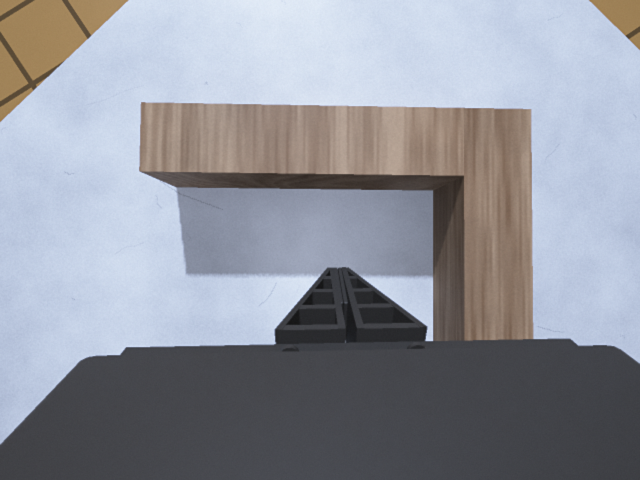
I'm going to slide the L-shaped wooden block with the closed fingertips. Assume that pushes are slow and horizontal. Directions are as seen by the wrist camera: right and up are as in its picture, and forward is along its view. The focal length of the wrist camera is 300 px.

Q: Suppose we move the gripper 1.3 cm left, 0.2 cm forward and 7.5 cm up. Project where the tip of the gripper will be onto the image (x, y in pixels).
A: (307, 116)

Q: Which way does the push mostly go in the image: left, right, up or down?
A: up

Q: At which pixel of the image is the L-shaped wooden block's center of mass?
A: (396, 222)

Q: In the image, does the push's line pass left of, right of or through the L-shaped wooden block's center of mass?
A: Left of it

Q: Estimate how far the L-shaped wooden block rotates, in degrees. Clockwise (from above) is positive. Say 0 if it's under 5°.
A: 14
